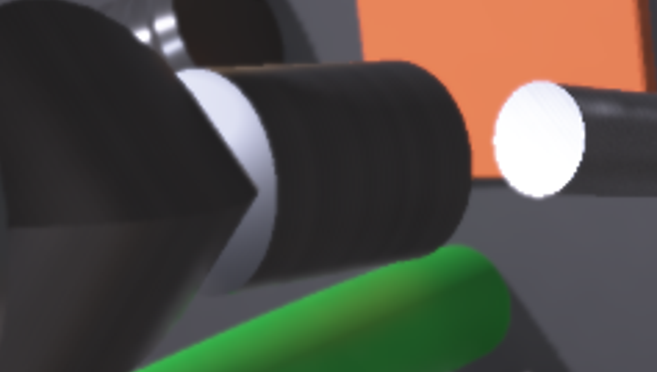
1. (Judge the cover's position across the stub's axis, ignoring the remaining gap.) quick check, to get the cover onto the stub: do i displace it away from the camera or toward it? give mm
toward the camera, 5 mm

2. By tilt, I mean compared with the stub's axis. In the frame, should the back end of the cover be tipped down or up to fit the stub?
up

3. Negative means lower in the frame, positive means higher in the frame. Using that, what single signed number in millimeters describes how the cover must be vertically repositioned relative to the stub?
+3 mm

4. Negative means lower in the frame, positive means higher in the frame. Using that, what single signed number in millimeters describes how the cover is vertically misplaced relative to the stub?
-3 mm
